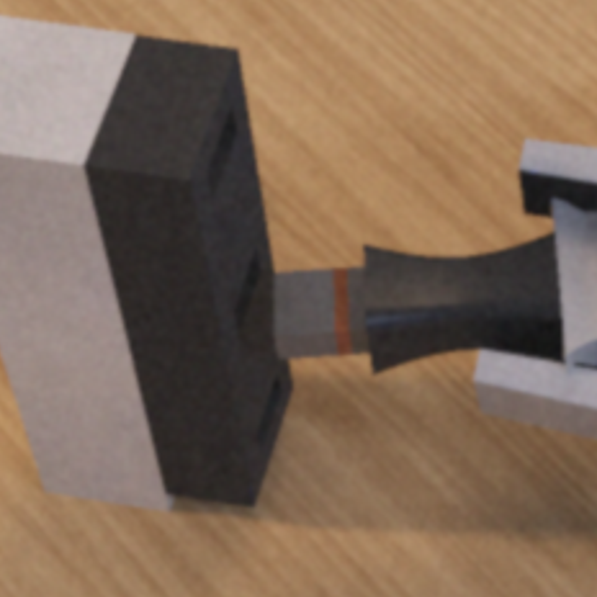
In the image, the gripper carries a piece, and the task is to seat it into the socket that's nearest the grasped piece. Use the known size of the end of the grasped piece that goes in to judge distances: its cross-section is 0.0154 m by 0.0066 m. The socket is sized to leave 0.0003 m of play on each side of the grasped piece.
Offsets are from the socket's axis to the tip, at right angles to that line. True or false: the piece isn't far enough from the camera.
True
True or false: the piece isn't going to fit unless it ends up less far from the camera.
False
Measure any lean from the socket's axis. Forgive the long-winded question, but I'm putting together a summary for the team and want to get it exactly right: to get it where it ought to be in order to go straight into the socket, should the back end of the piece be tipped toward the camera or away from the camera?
Toward
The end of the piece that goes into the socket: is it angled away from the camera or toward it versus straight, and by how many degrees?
Toward the camera, 9°
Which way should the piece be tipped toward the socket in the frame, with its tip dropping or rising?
rising
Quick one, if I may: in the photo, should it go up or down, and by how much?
Up, 3.8 mm
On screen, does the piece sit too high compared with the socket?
No
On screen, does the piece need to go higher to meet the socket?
Yes
